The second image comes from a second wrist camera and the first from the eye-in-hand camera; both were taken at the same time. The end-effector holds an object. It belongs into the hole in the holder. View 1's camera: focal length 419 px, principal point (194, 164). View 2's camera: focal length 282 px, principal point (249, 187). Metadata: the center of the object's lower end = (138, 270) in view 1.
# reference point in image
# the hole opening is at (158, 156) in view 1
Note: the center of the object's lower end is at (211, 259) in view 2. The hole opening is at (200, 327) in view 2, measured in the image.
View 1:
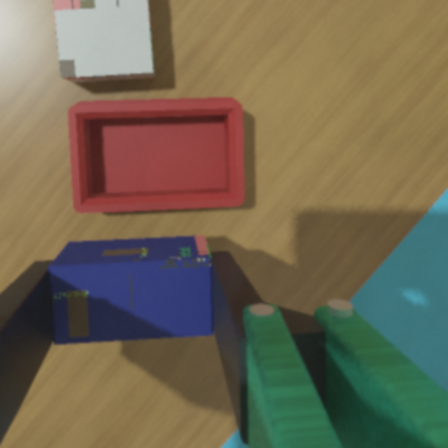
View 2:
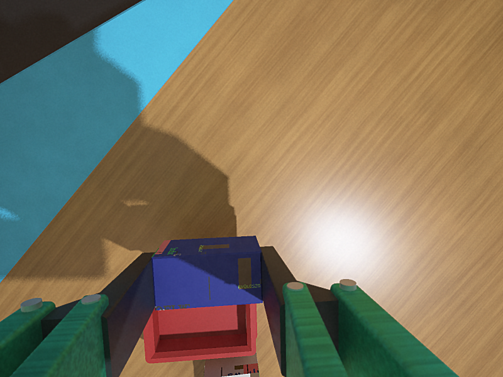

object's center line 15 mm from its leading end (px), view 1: (135, 288)
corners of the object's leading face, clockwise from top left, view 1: (71, 242), (202, 236), (203, 297), (75, 304)
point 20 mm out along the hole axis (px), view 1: (157, 162)
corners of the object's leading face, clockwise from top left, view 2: (166, 241), (254, 236), (255, 277), (168, 283)
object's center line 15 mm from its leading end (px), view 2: (209, 271)
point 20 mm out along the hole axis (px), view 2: (195, 353)
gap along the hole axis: 4.0 mm
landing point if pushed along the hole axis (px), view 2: (212, 256)
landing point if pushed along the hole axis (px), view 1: (139, 266)
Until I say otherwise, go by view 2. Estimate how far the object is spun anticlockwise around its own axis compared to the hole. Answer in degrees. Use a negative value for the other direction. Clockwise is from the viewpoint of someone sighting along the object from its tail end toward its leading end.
0
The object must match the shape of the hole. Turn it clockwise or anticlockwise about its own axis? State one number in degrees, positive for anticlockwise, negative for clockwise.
0
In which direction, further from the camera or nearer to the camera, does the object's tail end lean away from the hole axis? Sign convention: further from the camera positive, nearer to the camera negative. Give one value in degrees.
0
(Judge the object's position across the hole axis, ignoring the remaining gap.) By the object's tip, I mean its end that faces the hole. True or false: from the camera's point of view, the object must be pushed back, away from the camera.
True
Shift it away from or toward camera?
Away
